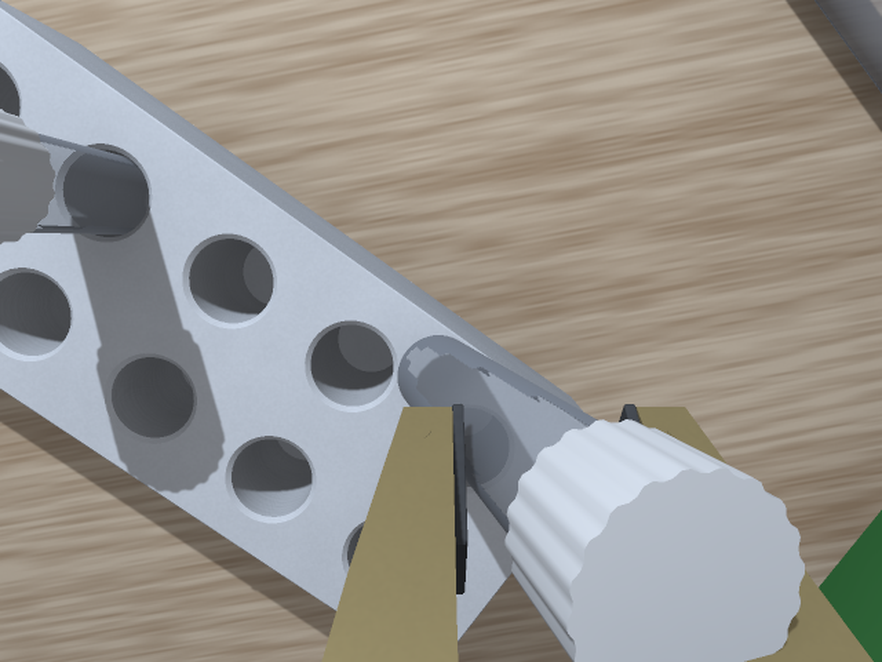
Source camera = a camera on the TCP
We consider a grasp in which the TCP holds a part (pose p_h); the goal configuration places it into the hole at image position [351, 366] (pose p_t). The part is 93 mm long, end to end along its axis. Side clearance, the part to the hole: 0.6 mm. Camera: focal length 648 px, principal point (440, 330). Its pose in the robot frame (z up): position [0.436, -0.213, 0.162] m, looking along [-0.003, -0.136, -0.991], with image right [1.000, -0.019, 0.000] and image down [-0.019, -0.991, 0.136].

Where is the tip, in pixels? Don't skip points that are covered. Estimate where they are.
(436, 374)

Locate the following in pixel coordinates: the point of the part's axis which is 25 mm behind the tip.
(467, 401)

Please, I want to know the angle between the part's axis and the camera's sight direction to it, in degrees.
18

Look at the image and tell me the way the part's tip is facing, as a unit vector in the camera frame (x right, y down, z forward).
[-0.23, -0.13, 0.96]

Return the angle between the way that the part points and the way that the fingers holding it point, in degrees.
38

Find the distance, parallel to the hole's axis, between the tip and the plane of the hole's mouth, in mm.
Can't tell exactly from nearly end-on: about 0 to 8 mm. A look from the side would help.

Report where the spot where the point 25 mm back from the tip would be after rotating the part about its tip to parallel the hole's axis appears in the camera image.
(435, 401)

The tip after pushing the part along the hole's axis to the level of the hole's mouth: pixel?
(436, 370)

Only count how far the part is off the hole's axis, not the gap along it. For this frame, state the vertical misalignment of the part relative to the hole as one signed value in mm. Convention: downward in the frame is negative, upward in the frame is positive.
-1 mm

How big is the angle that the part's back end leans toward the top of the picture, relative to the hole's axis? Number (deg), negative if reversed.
0

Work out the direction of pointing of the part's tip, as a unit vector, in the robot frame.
[-0.23, 0.01, -0.97]

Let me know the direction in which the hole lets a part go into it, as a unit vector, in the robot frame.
[0.00, 0.00, -1.00]

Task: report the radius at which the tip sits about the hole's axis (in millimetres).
19
